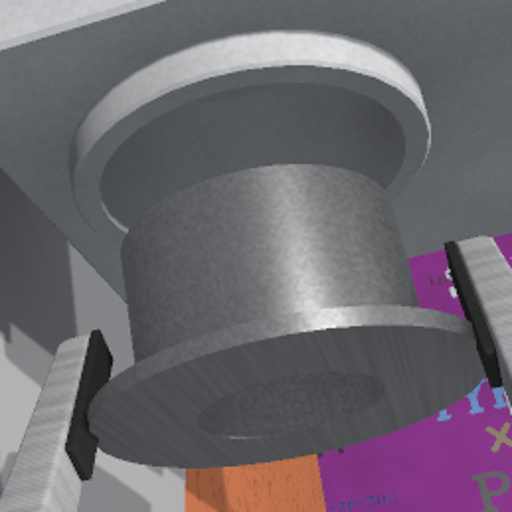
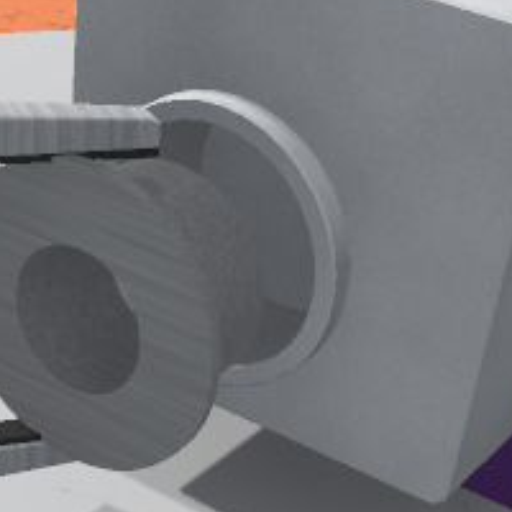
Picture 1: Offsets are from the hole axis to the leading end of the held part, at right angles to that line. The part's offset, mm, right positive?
-1 mm
